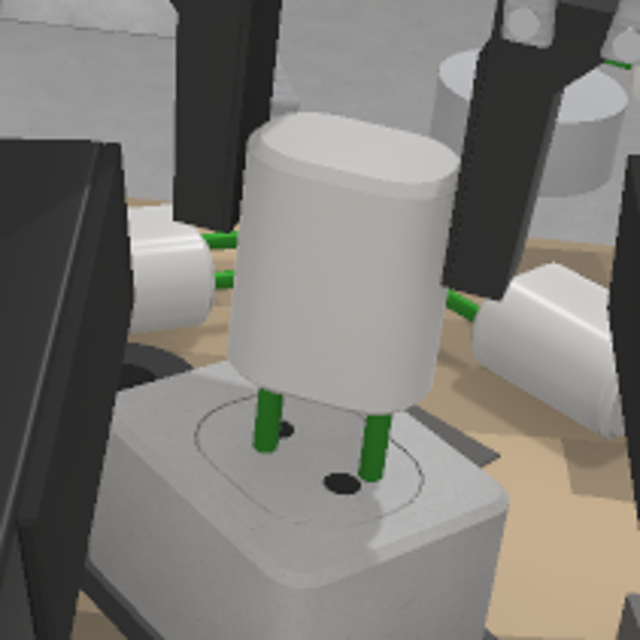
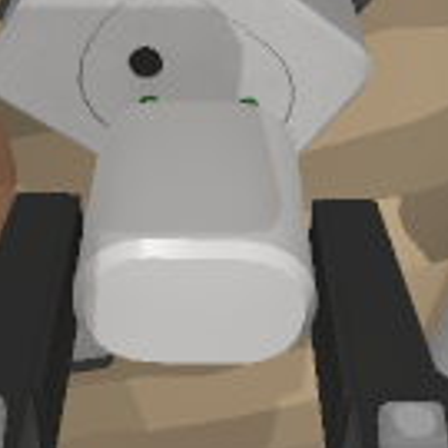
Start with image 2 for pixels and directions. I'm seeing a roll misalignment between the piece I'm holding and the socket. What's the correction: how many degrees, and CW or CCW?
34.8° CW
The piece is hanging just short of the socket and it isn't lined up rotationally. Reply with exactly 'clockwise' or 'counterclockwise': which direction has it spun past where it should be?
counterclockwise
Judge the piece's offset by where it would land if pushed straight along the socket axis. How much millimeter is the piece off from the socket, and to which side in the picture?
2 mm to the right
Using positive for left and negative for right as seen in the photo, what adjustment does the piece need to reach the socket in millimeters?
+2 mm
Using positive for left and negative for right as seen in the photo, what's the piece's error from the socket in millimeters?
-2 mm
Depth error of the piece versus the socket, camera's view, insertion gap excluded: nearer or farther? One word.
farther
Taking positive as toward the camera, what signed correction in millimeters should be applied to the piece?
+3 mm
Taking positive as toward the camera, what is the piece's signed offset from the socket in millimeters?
-3 mm
